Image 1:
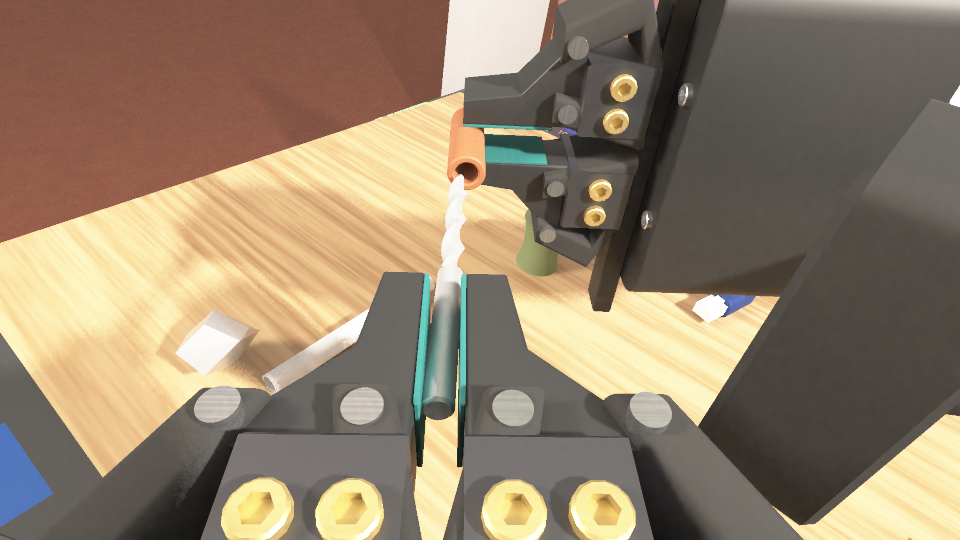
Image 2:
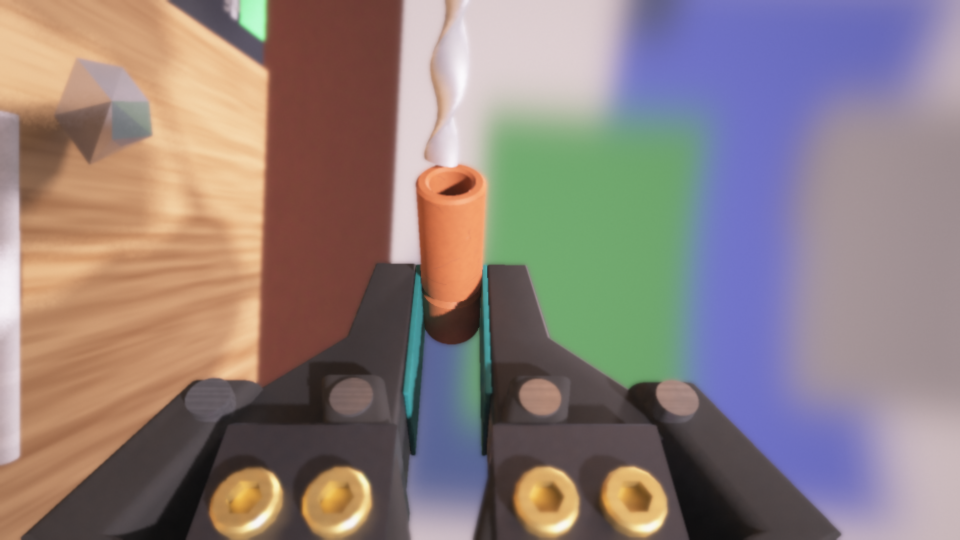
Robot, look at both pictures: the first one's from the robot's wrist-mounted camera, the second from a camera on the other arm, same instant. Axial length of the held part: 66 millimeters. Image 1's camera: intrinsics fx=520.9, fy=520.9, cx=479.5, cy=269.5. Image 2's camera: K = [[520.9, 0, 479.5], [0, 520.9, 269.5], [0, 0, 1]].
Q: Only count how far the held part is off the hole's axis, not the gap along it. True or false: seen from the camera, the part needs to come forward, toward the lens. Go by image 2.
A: True
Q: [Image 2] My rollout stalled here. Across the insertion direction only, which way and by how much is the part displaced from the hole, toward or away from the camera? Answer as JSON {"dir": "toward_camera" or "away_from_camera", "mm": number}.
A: {"dir": "away_from_camera", "mm": 1.6}
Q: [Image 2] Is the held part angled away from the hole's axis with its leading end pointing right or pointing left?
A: left
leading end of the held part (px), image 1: (459, 182)
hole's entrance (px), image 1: (466, 174)
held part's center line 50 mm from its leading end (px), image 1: (445, 326)
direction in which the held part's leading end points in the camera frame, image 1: [0.01, -0.56, 0.83]
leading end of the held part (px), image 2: (440, 161)
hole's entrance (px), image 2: (450, 180)
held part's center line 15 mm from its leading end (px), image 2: (452, 36)
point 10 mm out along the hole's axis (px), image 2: (450, 105)
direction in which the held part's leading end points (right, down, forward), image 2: [-0.13, 0.73, 0.67]
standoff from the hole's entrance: 1.8 mm
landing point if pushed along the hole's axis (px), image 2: (440, 173)
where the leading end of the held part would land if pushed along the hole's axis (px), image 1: (459, 178)
